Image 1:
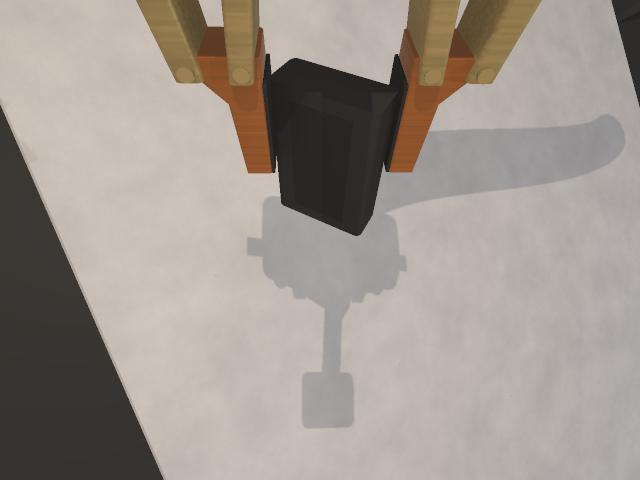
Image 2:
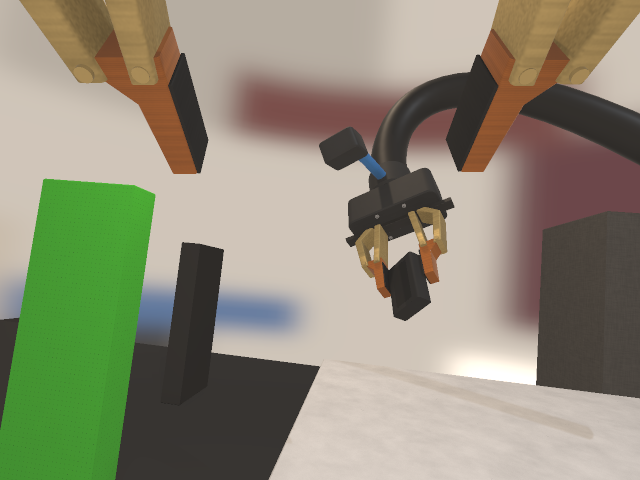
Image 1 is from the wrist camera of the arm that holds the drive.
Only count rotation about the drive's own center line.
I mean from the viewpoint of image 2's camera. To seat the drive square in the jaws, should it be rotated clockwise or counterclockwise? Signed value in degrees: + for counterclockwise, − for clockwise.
-30
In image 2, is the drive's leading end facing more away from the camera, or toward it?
Toward
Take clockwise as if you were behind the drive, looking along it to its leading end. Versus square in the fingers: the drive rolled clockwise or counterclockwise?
Clockwise
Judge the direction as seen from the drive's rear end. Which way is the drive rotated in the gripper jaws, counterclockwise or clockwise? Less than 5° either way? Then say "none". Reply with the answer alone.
Clockwise
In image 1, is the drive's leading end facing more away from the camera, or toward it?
Away
